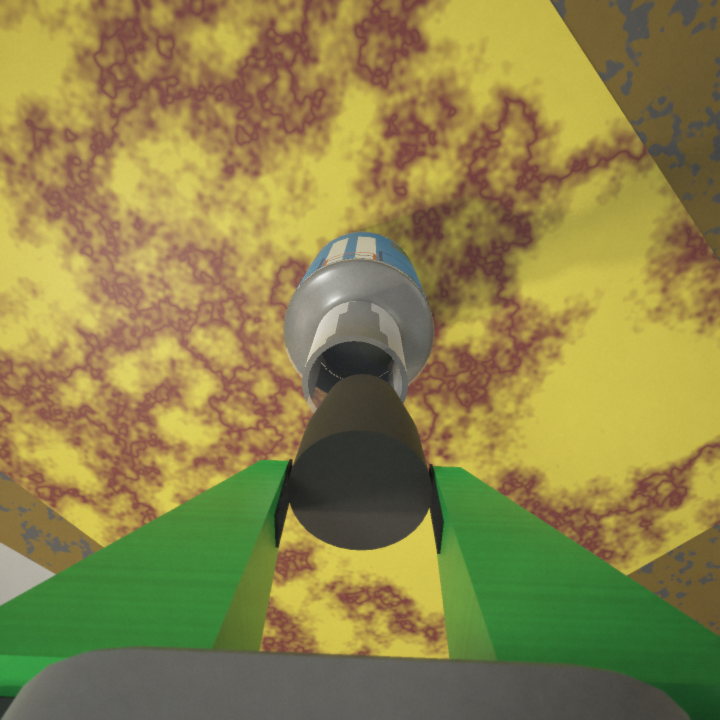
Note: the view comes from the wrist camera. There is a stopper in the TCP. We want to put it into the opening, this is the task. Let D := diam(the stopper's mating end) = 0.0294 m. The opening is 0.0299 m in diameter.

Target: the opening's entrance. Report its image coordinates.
(354, 385)
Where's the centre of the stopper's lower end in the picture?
(362, 409)
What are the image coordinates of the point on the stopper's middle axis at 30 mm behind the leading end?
(360, 467)
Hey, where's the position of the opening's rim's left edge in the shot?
(308, 383)
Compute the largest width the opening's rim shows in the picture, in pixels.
94 px
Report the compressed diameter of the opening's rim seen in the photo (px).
85 px
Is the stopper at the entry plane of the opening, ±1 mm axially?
No
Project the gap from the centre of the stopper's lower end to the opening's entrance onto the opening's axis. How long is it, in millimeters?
14.8 mm
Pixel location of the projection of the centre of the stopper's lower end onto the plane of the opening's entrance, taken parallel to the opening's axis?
(363, 387)
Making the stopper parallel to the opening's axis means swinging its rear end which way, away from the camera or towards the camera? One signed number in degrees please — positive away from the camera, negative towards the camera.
0
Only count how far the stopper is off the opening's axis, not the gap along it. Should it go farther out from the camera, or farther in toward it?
Farther in toward the camera, 0.6 mm.
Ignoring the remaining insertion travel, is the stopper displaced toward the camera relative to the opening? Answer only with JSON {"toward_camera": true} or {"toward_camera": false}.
{"toward_camera": false}
